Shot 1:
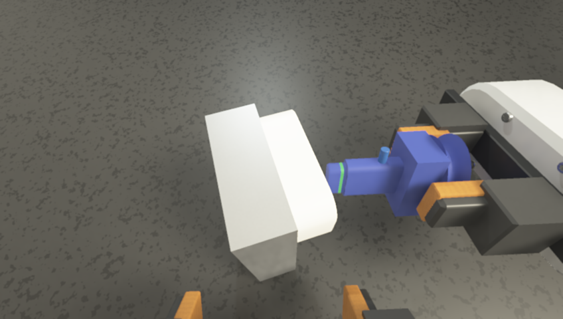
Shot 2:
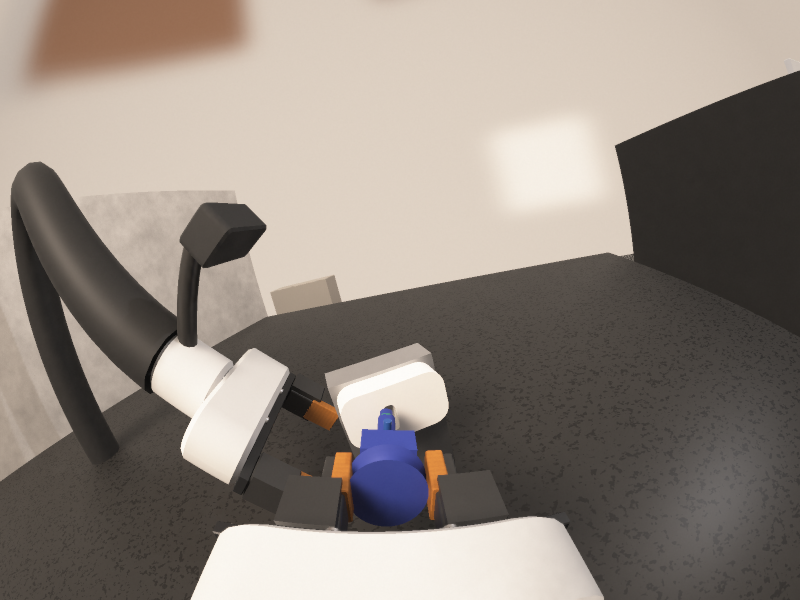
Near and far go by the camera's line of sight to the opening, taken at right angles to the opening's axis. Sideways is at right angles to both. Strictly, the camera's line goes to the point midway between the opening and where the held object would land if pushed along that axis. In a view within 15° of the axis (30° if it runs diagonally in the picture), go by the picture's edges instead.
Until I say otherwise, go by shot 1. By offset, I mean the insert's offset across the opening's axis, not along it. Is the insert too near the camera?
Yes

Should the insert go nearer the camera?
No

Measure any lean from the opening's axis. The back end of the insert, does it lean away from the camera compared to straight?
No

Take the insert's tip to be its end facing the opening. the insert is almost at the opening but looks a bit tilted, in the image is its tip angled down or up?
its tip is angled up.

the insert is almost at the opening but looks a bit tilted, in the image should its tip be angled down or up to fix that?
its tip should be angled down.

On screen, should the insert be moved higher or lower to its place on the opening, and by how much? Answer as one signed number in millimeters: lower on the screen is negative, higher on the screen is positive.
+3 mm

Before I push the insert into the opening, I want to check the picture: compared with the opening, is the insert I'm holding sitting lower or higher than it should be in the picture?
lower
